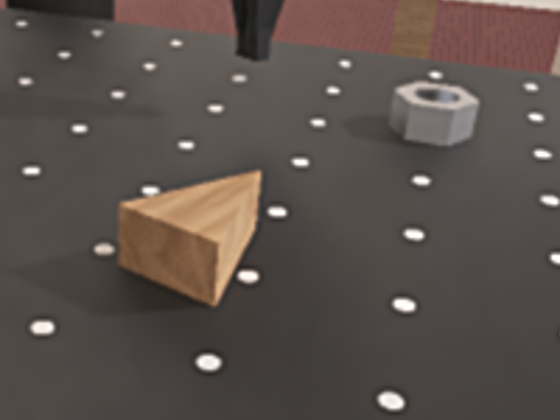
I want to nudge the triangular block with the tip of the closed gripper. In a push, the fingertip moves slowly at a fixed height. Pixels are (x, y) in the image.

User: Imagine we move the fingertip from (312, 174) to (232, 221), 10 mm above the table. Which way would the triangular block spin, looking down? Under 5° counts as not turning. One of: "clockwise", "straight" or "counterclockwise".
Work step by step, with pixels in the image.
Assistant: In the image, it goes mostly left.
The center of mass is at (199, 234). Projected to the push's height, it's at (198, 243).
The push's line passes through the center of mass.
Pushing left, through the center of mass, slides it with almost no turn.
Answer: straight
